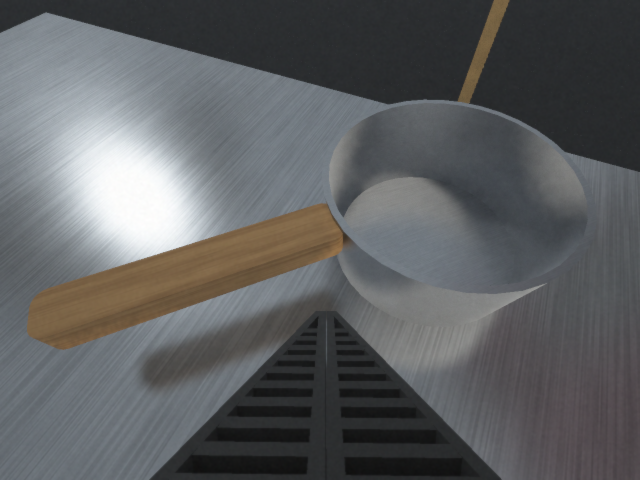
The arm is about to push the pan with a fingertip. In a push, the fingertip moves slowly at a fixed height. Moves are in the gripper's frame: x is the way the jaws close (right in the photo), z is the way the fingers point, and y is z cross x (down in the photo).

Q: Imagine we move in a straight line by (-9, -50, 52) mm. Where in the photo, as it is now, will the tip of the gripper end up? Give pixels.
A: (310, 194)

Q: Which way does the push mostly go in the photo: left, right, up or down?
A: up

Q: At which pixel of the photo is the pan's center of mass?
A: (418, 223)

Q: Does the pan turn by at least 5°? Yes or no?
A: Yes

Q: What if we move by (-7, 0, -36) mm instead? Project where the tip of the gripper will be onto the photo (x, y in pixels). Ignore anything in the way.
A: (303, 380)

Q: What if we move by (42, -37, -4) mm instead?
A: (438, 239)

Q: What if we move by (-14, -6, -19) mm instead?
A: (285, 334)

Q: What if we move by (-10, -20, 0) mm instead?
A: (300, 278)

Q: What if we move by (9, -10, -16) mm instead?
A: (352, 320)
